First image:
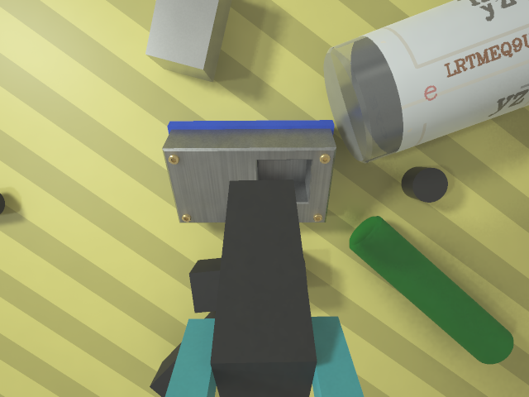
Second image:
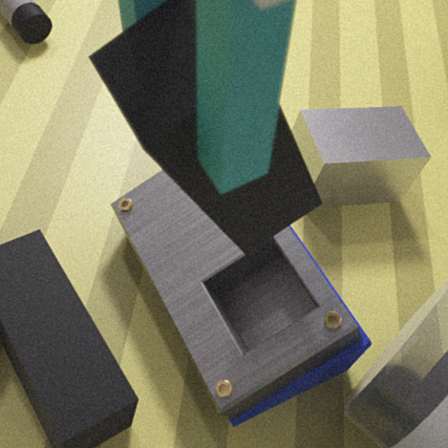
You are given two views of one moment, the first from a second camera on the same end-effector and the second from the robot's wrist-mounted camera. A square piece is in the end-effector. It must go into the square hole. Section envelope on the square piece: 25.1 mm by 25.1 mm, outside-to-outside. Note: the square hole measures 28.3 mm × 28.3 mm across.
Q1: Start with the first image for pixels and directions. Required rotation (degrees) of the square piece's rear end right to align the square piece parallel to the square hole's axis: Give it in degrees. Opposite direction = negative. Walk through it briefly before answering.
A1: Leading end at (262, 203)
50 mm back along its center line: (263, 314)
If it were straight, that would be at (259, 310)
The difference has a component of 3.4 px right
At about 3.31 px/mm, that's 3.4 / 3.31 = 1.0 mm
Its rear end leans asin(1.0 / 50) = 1° that way, so its leading end points left
Answer: -1

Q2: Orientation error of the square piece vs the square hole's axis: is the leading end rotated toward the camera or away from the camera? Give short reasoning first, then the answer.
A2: Leading end at (262, 203)
50 mm back along its center line: (263, 314)
If it were straight, that would be at (259, 310)
The difference has a component of 4.1 px away from the camera
At about 1.88 px/mm, that's 4.1 / 1.88 = 2.2 mm
Its rear end leans asin(2.2 / 50) = 3° that way, so its leading end points toward the camera
Answer: toward

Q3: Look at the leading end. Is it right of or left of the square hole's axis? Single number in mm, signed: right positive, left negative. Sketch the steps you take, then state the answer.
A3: Leading end at (262, 203), square hole at (283, 182)
Gap along the axis ≈ 38.4 mm
Pushed straight in, it lands at (263, 155)
Its miss has a component of 20.0 px left
Scale that way ≈ 1.91 px/mm
Offset = 20.0 / 1.91 = 10.5 mm
Answer: -10.5

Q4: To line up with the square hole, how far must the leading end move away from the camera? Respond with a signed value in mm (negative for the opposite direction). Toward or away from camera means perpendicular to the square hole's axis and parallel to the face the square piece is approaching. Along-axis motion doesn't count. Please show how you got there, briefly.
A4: The first image: leading end at (262, 203), square hole at (283, 182)
The second image: leading end at (260, 194), square hole at (257, 293)
Let g be the gap along the axis, d the offset away from the first image's camera, and s the offset to the right in the first image
s ≈ -10.5 mm
In the first image it looks 8.1 mm out along the axis: 0.59 g + 0.81 d + 0.04 s = 8.1
In the second image it looks 18.7 mm across the axis (right is positive): -0.99 d - 0.12 s = 18.7
Solving: g = 38.6 mm, d = -17.6 mm
Answer: 17.6
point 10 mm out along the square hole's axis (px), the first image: (284, 194)
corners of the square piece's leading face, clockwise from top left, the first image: (229, 180), (293, 179), (290, 224), (234, 225)
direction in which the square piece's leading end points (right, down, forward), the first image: [-0.01, -0.66, 0.75]
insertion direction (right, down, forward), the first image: [0.01, -0.63, 0.78]
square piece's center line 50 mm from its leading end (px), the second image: (204, 111)
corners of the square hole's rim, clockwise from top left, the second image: (201, 281), (271, 237), (317, 306), (242, 353)
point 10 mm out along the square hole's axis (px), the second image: (250, 285)
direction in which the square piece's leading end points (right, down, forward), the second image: [0.33, 0.34, 0.88]
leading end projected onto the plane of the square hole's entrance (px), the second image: (284, 239)

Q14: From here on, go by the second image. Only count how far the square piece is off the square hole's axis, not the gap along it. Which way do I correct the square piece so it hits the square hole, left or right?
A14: left

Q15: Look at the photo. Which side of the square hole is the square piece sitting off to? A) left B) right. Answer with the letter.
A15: B
